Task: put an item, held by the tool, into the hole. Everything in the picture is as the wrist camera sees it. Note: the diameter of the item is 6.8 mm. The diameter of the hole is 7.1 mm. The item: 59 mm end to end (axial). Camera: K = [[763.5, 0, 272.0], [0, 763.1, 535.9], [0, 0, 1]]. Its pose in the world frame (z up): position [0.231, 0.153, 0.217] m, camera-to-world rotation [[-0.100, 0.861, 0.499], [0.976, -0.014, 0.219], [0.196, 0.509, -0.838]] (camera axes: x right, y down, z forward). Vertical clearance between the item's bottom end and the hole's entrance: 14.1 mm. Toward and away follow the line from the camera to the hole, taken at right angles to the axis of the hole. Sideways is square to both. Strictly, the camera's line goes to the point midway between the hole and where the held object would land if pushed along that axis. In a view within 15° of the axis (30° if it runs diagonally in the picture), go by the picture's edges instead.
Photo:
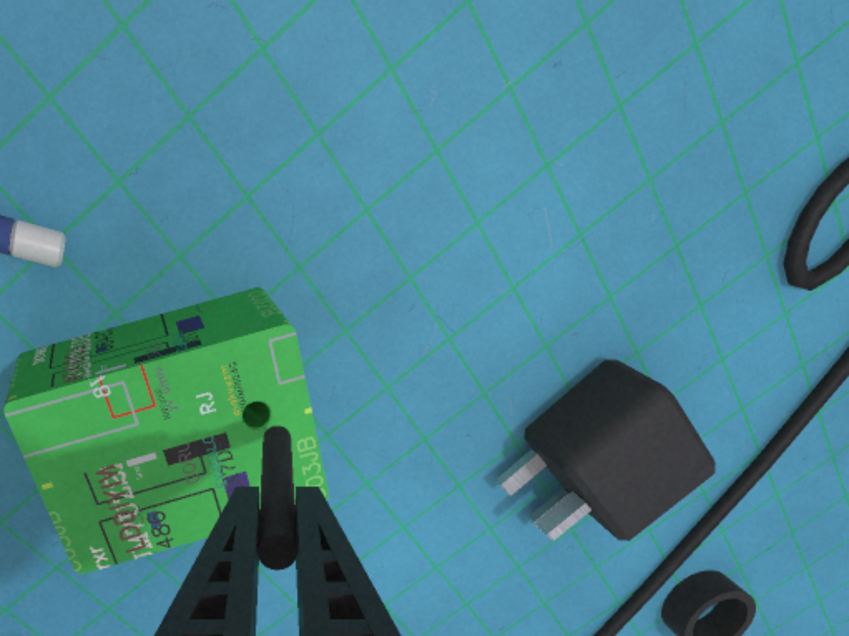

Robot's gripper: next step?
Tilt the item's rear end 8 deg right and 9 deg farther from the camera, pivoting on its tip. Shift the item 2.0 mm left and 1.5 mm closer to the camera. Then push it straight in.
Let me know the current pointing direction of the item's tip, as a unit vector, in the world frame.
[0.07, 0.21, -0.98]
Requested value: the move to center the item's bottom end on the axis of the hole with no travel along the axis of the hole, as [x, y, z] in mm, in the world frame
[-0.3, -2.5, 0.0]
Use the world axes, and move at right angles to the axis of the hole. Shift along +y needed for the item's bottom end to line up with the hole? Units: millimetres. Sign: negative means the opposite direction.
-2.5
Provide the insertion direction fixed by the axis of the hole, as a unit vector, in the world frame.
[0.00, 0.00, -1.00]
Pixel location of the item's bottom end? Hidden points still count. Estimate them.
(277, 439)
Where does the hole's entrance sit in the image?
(256, 415)
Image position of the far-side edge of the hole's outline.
(262, 426)
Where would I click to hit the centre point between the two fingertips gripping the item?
(277, 515)
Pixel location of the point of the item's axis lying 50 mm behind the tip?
(277, 529)
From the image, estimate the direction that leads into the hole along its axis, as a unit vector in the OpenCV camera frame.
[-0.20, -0.51, 0.84]
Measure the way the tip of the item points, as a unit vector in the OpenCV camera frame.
[0.01, -0.44, 0.90]
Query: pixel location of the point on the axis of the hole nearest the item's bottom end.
(267, 437)
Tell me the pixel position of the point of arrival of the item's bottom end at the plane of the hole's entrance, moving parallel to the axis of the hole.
(266, 416)
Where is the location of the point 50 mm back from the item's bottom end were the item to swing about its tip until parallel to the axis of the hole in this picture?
(331, 548)
